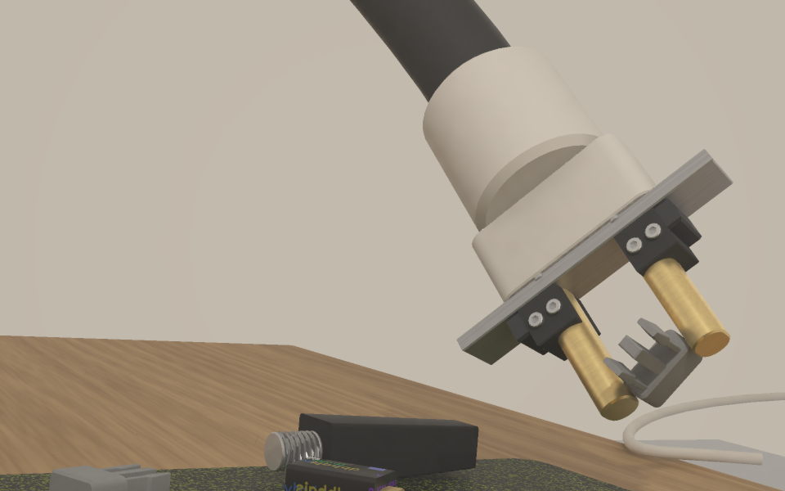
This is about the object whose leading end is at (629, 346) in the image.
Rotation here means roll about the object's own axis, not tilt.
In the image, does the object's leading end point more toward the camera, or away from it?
Toward

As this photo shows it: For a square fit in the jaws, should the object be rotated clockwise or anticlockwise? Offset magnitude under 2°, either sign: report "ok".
Clockwise

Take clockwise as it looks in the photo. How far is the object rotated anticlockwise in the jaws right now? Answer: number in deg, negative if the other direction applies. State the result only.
13.8

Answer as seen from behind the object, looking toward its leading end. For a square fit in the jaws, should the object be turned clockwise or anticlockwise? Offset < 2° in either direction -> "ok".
Anticlockwise

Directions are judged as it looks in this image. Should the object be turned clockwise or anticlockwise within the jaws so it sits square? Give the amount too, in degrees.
Clockwise, 13.8°
